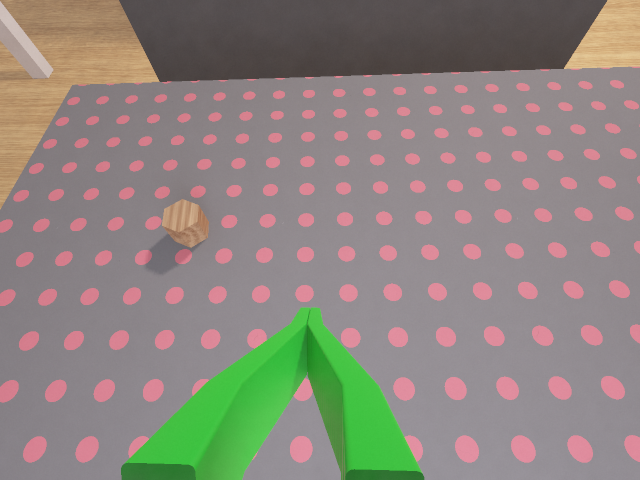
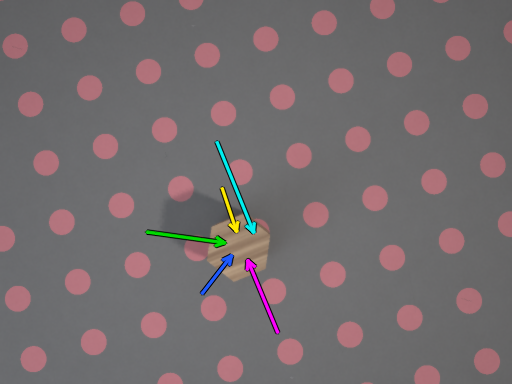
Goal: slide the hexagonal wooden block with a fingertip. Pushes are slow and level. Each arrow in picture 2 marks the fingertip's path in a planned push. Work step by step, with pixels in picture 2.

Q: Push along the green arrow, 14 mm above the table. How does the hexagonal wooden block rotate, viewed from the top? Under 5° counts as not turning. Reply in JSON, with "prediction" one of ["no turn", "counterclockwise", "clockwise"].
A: Center of mass: (239, 244)
Path: (147, 232) to (224, 242)
Looking along the push, its line passes 1 mm right of the center of mass.
That leaves almost no lever to turn it.
Answer: {"prediction": "no turn"}
